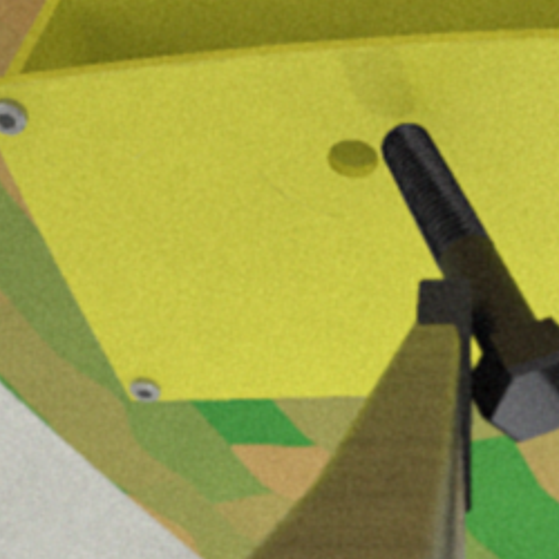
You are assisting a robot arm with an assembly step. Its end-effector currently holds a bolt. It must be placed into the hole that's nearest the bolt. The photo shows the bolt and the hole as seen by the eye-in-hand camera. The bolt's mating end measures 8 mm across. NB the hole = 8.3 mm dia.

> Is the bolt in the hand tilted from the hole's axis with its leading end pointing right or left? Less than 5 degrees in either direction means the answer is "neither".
left
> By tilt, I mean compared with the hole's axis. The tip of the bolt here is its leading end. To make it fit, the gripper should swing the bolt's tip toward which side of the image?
Right
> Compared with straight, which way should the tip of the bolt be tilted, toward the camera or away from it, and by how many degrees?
Toward the camera, 12°
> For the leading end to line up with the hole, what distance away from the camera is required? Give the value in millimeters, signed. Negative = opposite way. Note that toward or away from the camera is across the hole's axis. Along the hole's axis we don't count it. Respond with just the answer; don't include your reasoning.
8.7
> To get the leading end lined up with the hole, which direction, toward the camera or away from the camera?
away
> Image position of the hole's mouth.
(352, 159)
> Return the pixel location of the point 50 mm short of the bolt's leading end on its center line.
(527, 368)
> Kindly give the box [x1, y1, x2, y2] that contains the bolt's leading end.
[380, 121, 429, 165]
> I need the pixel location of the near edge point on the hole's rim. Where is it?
(354, 139)
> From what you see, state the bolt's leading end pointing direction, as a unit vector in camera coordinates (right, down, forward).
[-0.33, -0.66, 0.68]
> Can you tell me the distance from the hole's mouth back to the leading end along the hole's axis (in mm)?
5.0 mm
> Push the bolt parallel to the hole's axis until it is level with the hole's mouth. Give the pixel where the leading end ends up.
(407, 122)
